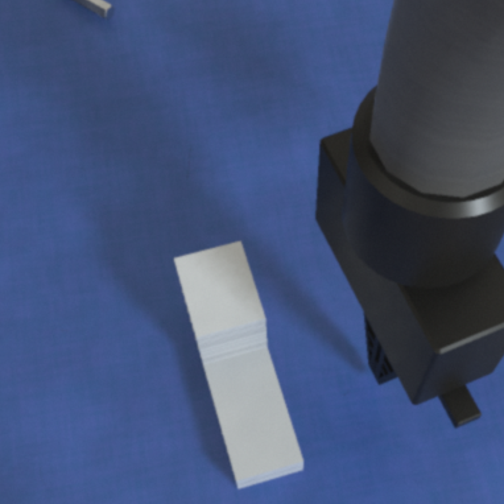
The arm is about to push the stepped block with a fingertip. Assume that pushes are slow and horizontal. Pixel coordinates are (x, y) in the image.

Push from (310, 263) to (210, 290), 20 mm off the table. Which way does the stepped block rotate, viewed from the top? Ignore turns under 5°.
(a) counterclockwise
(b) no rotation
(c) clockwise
a
